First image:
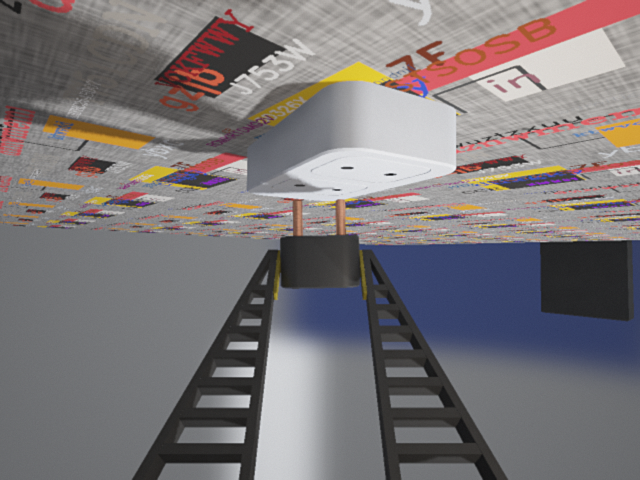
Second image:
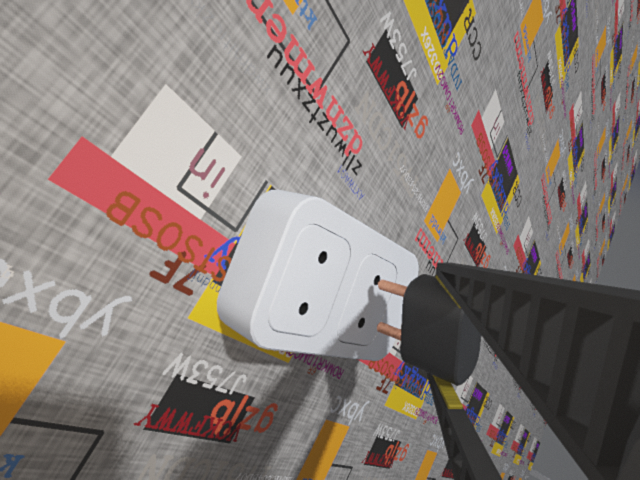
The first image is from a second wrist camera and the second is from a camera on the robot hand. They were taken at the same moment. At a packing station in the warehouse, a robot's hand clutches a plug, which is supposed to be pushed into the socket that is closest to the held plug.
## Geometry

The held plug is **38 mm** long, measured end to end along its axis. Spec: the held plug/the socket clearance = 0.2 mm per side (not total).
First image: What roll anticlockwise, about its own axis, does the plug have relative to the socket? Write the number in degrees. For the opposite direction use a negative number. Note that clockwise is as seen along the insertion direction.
+29
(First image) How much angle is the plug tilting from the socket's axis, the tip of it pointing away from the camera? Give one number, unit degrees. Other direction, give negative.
-1
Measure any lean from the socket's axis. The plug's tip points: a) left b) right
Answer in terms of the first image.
a
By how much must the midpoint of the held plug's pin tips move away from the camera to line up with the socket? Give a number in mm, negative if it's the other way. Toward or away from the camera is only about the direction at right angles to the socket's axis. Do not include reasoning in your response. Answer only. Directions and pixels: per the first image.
+0.1
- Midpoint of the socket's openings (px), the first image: [318, 187]
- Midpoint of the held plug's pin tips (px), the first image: [318, 199]
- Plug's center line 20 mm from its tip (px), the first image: [319, 244]
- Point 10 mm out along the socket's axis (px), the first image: [318, 210]
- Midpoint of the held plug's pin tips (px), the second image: [379, 305]
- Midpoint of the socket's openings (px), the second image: [369, 301]
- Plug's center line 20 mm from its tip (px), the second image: [423, 321]
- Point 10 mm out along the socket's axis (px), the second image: [388, 309]
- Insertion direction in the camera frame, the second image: [-0.71, -0.21, 0.68]
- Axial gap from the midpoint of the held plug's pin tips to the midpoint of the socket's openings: 5.5 mm
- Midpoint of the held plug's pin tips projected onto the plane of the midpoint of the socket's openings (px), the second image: [369, 301]
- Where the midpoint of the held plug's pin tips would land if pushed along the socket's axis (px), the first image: [318, 187]
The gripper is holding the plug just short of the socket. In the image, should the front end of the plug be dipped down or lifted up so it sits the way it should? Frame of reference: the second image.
up
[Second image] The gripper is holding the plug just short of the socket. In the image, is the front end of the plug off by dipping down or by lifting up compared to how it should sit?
down
